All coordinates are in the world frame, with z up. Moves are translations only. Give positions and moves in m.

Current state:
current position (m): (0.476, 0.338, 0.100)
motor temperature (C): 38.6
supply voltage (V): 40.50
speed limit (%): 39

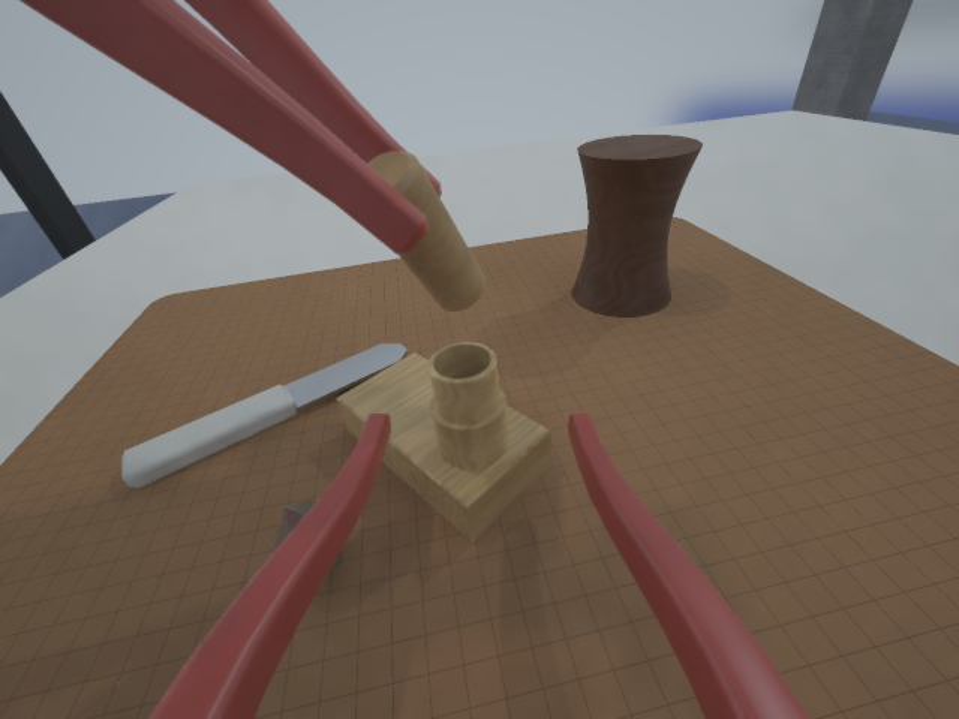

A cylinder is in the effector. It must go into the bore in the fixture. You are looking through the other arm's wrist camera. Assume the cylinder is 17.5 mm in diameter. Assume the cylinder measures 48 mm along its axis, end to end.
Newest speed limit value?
39%

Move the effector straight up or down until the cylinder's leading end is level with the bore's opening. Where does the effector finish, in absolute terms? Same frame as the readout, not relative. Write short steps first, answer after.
Now at (0.476, 0.338, 0.100)
Move by (0.000, 0.000, -0.014)
x: 0.476 + 0.000 = 0.476
y: 0.338 + 0.000 = 0.338
z: 0.100 - 0.014 = 0.086
So: (0.476, 0.338, 0.086)
